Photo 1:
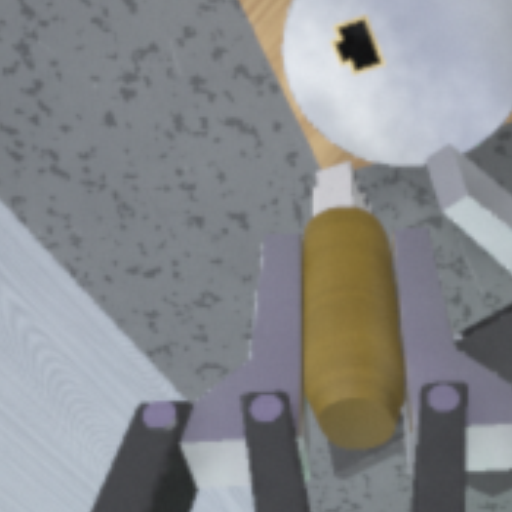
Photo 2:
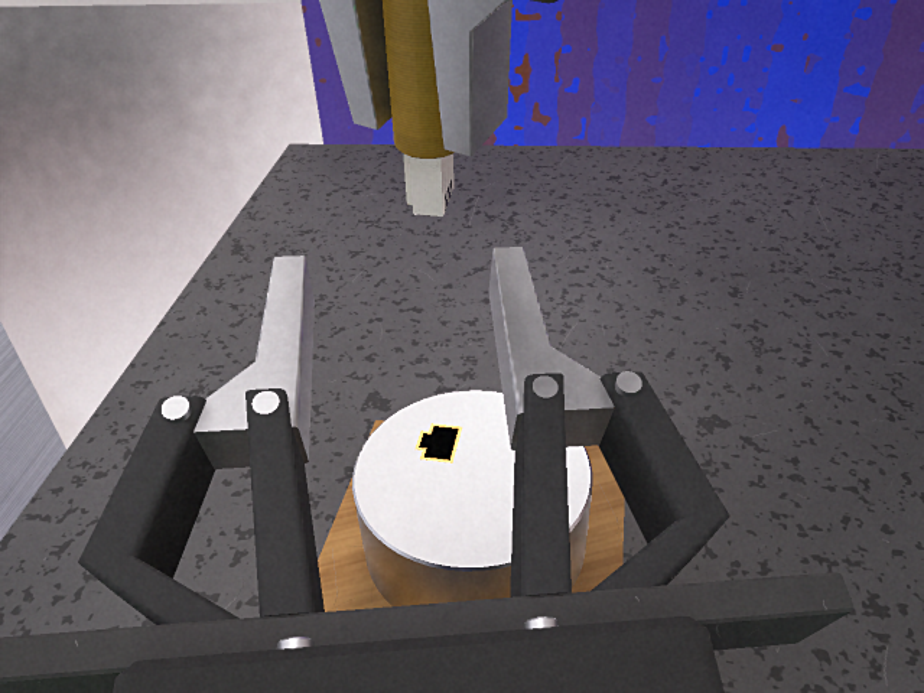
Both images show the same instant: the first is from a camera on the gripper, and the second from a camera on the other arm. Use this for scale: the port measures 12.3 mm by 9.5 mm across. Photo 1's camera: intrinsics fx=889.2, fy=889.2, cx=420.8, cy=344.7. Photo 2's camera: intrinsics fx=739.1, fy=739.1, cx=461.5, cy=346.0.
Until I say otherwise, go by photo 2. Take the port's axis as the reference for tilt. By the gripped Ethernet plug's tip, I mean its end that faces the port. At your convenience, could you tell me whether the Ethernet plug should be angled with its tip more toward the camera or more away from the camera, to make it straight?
Toward
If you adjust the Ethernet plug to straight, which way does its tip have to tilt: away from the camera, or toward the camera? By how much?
Toward the camera, 6 degrees
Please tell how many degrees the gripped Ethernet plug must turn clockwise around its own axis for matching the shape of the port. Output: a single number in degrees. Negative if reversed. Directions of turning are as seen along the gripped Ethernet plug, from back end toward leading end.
0
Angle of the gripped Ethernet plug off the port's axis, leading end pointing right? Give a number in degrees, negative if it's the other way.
-1
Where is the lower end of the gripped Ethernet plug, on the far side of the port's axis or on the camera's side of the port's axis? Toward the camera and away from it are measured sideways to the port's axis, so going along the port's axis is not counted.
Far side
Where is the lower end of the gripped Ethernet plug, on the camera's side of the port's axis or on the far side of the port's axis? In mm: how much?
4 mm to the far side
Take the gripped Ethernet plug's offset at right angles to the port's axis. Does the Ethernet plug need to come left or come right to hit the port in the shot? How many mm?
Left, 2 mm
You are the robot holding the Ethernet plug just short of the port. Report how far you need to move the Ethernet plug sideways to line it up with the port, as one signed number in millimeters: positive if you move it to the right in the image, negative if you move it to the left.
-2 mm
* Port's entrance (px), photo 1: (359, 45)
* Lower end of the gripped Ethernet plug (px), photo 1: (344, 188)
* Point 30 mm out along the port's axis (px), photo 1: (355, 105)
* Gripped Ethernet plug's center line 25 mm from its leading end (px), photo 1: (349, 280)
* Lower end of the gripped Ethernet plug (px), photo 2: (434, 201)
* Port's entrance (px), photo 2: (441, 442)
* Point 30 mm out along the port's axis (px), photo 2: (435, 357)
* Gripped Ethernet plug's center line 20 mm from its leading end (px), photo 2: (430, 116)
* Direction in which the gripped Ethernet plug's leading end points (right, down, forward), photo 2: [0.01, 0.73, 0.69]
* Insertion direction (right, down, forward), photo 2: [0.04, 0.79, 0.61]
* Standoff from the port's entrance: 70 mm
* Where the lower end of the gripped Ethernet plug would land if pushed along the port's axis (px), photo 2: (449, 431)
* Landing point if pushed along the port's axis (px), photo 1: (356, 27)
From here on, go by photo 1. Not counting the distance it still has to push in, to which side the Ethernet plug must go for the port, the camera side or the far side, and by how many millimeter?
To the far side, 5 mm.
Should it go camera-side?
No.
